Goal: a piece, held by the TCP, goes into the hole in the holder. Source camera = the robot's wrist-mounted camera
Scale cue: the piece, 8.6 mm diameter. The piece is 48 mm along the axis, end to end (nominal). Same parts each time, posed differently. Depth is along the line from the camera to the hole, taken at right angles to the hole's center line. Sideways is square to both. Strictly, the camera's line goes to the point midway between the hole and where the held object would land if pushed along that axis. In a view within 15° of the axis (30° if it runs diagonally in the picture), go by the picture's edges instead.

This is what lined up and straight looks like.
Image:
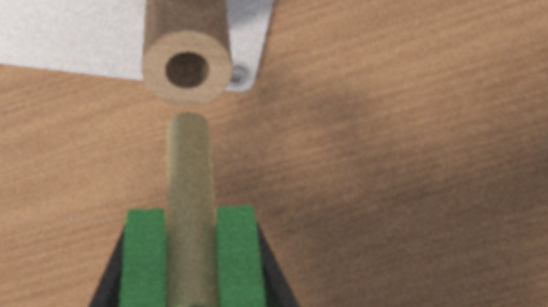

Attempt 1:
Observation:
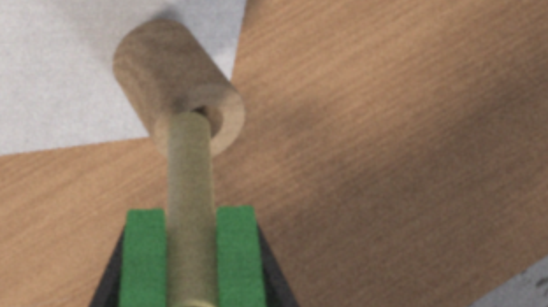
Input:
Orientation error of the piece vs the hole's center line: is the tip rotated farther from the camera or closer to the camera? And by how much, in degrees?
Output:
farther, 11°
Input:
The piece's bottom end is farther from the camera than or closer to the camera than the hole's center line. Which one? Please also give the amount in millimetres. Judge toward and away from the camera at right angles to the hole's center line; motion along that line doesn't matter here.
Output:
closer, 3 mm
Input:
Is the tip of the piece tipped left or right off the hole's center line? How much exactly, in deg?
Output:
right, 19°

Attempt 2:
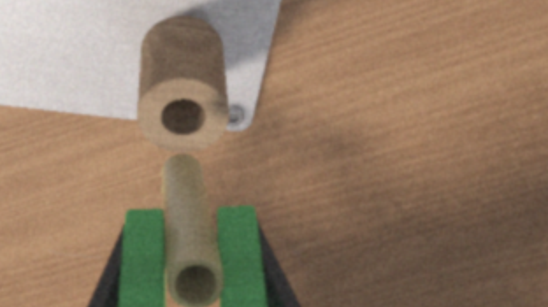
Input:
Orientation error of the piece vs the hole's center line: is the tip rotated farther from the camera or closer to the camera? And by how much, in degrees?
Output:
farther, 20°
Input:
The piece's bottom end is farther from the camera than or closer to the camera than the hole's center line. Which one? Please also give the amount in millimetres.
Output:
farther, 3 mm
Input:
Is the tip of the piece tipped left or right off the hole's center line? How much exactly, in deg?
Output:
left, 2°

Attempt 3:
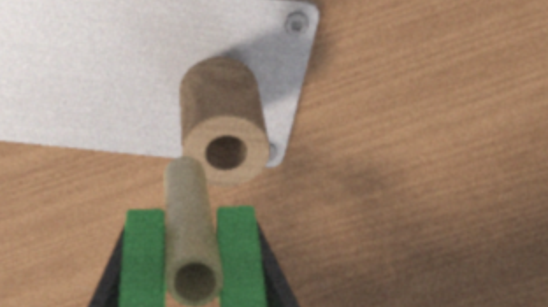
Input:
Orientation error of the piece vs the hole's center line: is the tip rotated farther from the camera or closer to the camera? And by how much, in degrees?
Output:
farther, 18°
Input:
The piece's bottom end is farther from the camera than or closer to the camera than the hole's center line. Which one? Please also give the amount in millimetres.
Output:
closer, 9 mm
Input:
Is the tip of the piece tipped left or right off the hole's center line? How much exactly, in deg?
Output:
left, 2°

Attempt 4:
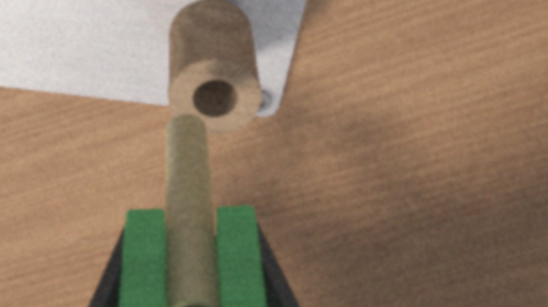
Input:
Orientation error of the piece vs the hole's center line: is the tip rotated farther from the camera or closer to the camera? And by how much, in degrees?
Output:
farther, 1°
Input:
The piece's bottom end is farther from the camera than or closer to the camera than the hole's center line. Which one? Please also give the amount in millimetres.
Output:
closer, 3 mm
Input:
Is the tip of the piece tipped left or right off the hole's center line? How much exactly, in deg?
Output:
left, 1°

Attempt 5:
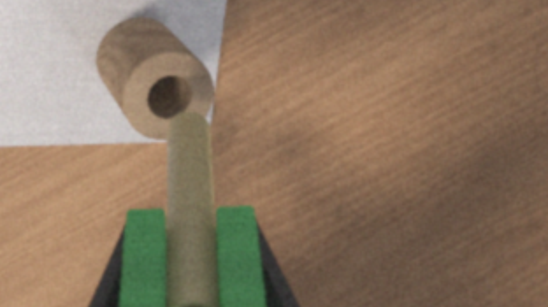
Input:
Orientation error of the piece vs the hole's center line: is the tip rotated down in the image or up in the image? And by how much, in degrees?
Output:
up, 13°
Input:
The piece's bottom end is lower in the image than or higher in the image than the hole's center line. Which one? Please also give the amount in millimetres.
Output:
lower, 2 mm
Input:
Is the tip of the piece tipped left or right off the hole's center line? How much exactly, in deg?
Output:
right, 17°
